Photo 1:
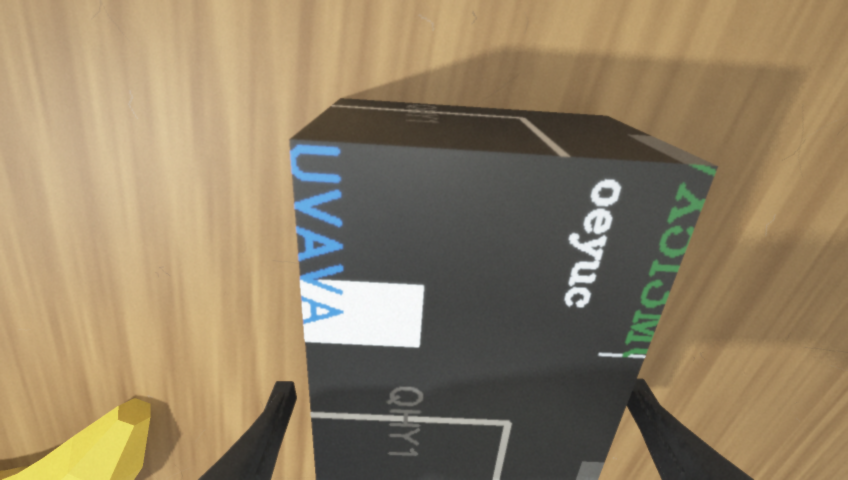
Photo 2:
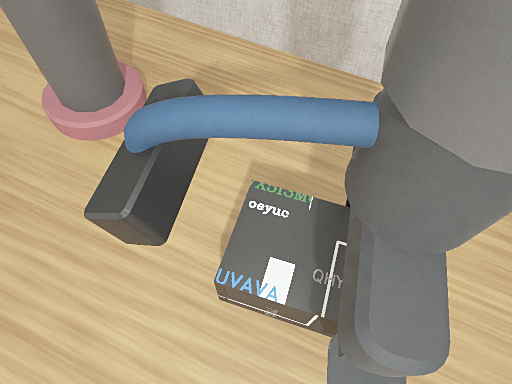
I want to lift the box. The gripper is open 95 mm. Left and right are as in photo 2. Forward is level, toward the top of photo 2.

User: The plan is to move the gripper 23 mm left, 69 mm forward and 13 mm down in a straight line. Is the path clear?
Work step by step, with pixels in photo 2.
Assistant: Path of the gripper's tip: (343, 270) to (299, 189)
Height above the table: 28 mm to 15 mm
After 13 mm, a finger hits the box at (338, 321).
Answer: No.
